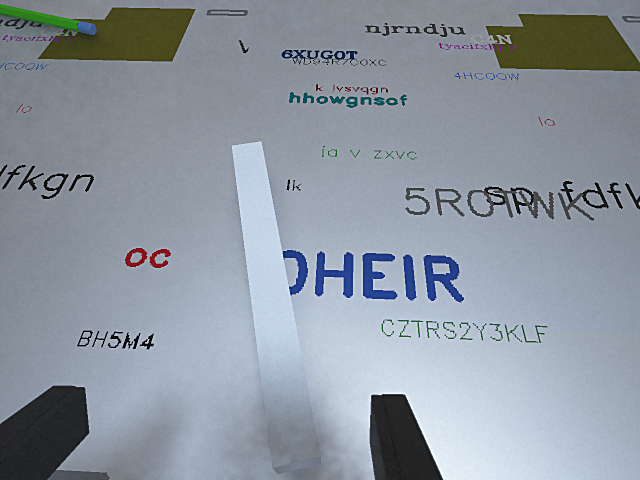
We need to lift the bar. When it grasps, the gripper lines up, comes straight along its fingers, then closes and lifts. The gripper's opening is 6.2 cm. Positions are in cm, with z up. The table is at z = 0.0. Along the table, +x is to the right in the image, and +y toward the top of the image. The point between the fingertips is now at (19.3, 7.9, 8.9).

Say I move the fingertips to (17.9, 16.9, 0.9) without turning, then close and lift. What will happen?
It's held firmly, and lifts cleanly.

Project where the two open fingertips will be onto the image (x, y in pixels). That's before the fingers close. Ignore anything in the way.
(192, 258) and (315, 260)

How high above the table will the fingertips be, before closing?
0.9 cm
